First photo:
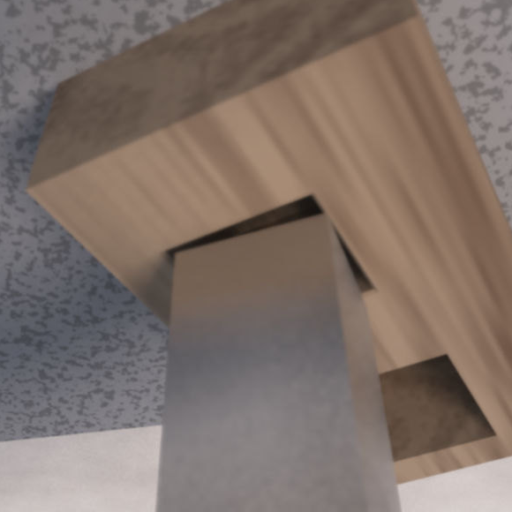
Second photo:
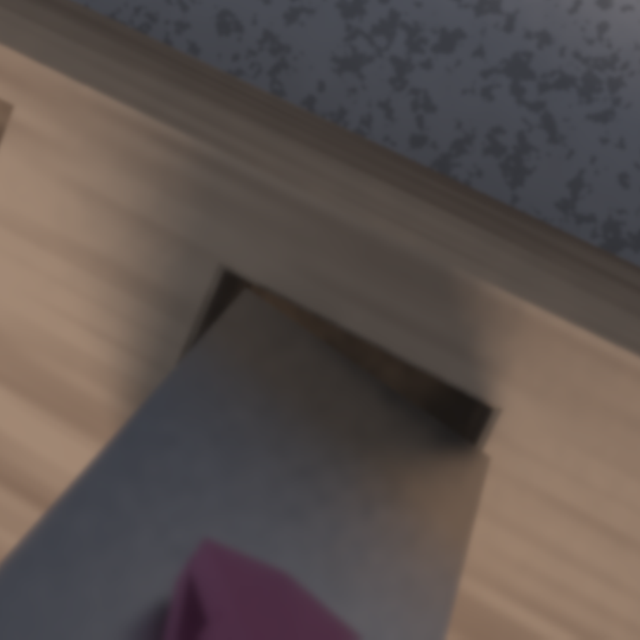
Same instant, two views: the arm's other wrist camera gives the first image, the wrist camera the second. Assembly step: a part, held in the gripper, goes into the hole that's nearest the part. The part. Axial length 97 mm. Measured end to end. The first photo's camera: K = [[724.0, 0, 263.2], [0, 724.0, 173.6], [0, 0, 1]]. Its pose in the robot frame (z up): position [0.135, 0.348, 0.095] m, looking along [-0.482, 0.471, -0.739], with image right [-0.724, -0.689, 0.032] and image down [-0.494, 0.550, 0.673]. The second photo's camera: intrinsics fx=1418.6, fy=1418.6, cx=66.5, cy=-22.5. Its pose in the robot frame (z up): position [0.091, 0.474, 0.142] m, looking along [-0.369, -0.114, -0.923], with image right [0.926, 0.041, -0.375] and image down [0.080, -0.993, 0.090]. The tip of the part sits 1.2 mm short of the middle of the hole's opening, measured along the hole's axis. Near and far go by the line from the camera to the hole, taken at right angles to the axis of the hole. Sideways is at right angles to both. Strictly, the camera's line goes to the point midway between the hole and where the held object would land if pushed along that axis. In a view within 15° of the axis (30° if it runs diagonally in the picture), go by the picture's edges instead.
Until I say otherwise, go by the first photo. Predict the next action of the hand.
Turn the part 8° anticlockwise, as seen from its rear end. Move the part 1 mm further from the camera. Then guide it straight in.
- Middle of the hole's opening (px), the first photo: (273, 273)
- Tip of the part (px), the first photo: (275, 276)
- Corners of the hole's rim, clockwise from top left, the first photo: (164, 253), (311, 197), (374, 291), (241, 336)
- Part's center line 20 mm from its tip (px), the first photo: (281, 380)
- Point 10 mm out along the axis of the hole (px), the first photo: (275, 321)
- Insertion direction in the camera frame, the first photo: [-0.03, -0.67, 0.74]
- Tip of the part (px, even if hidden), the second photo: (297, 472)
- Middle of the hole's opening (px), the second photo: (298, 460)
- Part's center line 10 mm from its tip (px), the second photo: (270, 519)
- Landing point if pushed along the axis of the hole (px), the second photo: (299, 467)
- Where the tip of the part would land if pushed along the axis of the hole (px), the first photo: (274, 271)

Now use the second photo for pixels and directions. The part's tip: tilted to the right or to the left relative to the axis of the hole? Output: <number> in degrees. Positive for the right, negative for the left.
0
